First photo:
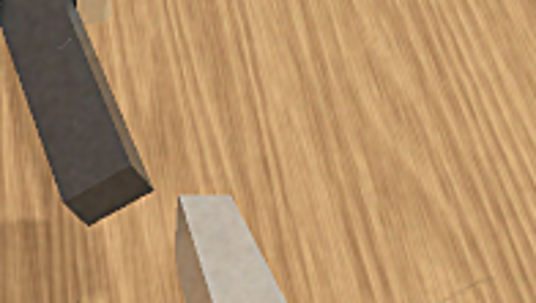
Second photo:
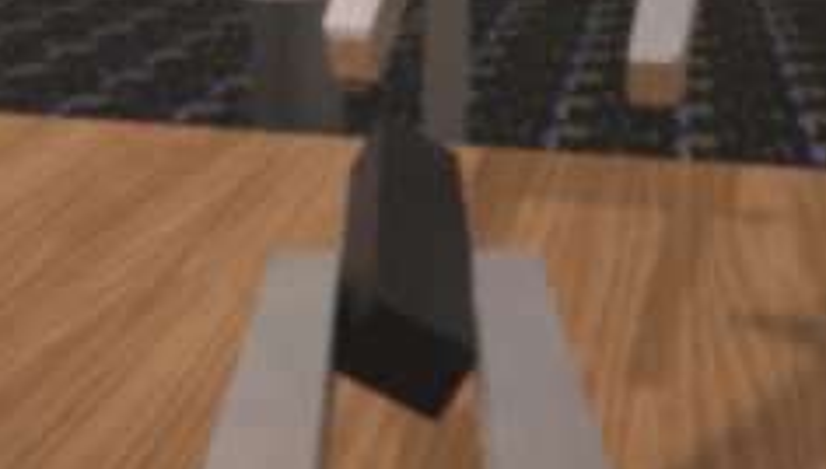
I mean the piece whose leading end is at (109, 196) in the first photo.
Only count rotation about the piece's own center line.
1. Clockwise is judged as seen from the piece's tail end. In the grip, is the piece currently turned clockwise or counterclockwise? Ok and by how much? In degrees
30° clockwise
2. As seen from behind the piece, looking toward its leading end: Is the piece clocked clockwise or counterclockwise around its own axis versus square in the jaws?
Clockwise
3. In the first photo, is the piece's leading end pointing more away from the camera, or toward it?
Toward
